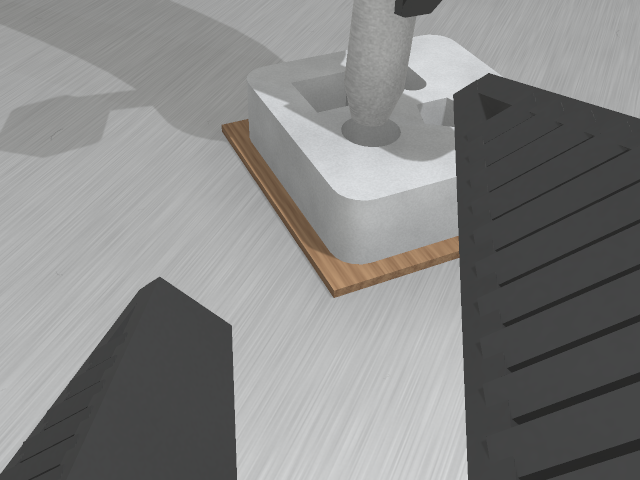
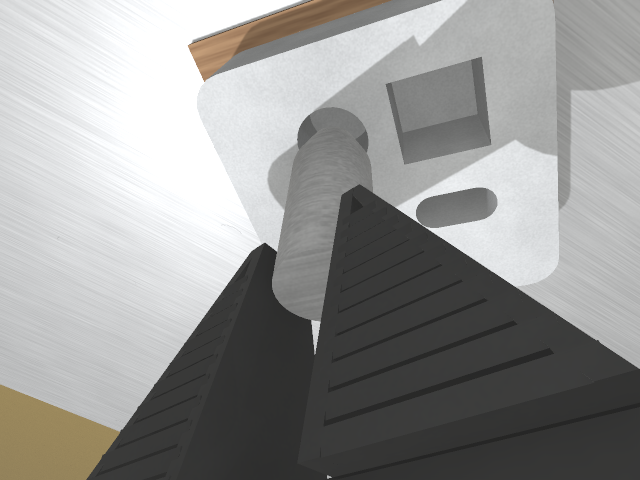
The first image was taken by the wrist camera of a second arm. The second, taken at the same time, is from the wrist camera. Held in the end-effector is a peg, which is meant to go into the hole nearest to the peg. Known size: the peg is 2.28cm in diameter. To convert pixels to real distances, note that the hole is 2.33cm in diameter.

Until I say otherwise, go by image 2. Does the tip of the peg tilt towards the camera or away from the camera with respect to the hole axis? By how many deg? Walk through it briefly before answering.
Tip at (333, 146)
50 mm back along its center line: (327, 257)
If it were straight, that would be at (308, 241)
The difference has a component of 11.5 px away from the camera
At about 3.48 px/mm, that's 11.5 / 3.48 = 3.3 mm
Its rear end leans asin(3.3 / 50) = 4° that way, so its tip points towards the camera
Final answer: towards, 4 degrees
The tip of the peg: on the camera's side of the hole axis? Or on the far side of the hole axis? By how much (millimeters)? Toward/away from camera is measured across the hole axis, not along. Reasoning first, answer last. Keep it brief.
Image 2: tip at (333, 146), hole at (332, 142)
Image 1: tip at (369, 118), hole at (370, 130)
Let g be the gap along the axis, d the offset away from image 2's camera, and s the offset to the right in image 2
s ≈ 0.5 mm
In image 2 it looks 1.3 mm out along the axis: 0.42 g + 0.91 d = 1.3
In image 1 it looks 4.7 mm out along the axis: 0.85 g - 0.01 d + 0.53 s = 4.7
Solving: g = 5.2 mm, d = -1.0 mm
Final answer: camera's side, 1.0 mm
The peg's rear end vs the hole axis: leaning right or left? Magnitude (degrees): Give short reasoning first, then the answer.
Tip at (333, 146)
50 mm back along its center line: (327, 257)
If it were straight, that would be at (308, 241)
The difference has a component of 22.4 px right
At about 4.46 px/mm, that's 22.4 / 4.46 = 5.0 mm
Its rear end leans asin(5.0 / 50) = 6° that way, so its tip points left
Final answer: right, 6 degrees
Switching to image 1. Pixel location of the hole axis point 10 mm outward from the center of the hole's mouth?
(372, 108)
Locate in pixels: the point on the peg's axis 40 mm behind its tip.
(384, 16)
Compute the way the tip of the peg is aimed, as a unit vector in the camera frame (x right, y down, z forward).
[-0.09, 0.82, 0.56]
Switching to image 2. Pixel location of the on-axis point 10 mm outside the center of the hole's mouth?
(328, 155)
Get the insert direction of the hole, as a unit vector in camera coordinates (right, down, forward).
[0.13, -0.59, 0.79]
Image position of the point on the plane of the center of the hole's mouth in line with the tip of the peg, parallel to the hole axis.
(334, 140)
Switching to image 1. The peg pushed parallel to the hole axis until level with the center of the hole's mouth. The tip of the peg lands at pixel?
(368, 129)
